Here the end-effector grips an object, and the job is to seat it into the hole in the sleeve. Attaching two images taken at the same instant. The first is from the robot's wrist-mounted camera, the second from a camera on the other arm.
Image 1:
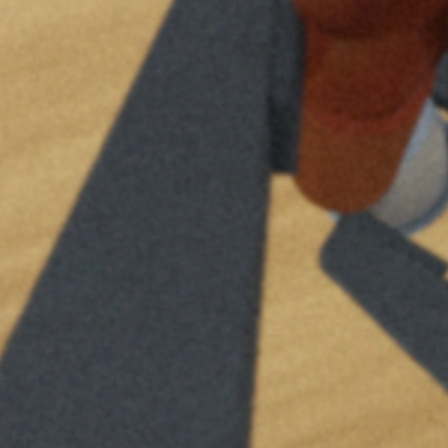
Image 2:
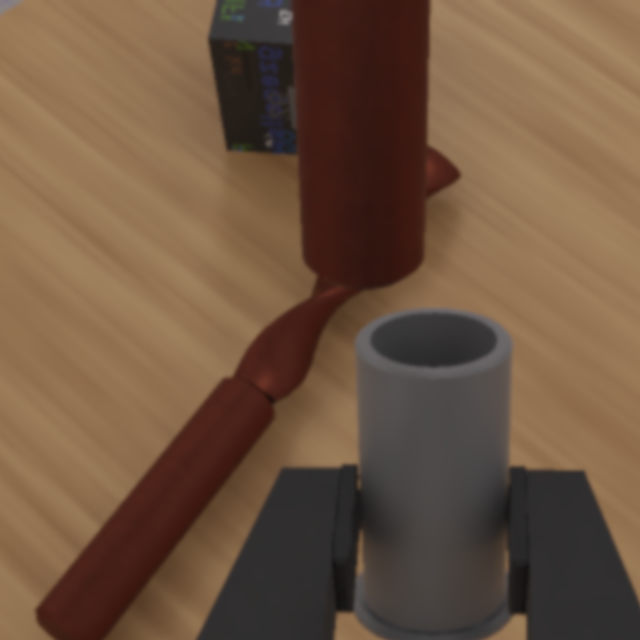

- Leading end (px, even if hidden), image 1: [343, 159]
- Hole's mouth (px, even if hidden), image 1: [357, 110]
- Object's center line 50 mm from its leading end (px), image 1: [361, 74]
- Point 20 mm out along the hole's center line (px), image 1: [336, 68]
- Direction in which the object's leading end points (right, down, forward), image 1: [-0.07, 0.20, 0.98]
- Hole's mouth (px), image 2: [433, 338]
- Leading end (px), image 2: [363, 263]
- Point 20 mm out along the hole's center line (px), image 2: [433, 151]
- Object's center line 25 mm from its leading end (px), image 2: [361, 14]
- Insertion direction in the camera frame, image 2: [-0.01, 0.85, 0.52]
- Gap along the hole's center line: 9.7 mm
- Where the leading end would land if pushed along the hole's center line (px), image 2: [366, 352]
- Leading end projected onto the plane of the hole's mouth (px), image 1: [353, 176]
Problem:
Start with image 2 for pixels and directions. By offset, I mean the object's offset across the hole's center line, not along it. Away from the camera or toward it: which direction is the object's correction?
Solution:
Away from the camera.
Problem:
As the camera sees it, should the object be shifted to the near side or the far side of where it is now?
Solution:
the far side
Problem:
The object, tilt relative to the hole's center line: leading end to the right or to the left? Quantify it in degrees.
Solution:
Left, 1.3 deg
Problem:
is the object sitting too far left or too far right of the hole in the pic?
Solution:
too far left
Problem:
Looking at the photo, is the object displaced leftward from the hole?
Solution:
Yes
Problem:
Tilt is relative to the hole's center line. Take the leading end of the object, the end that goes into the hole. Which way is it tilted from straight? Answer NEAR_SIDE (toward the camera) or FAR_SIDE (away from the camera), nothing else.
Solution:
FAR_SIDE
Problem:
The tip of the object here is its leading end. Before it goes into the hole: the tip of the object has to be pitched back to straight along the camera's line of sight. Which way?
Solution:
Toward the lens
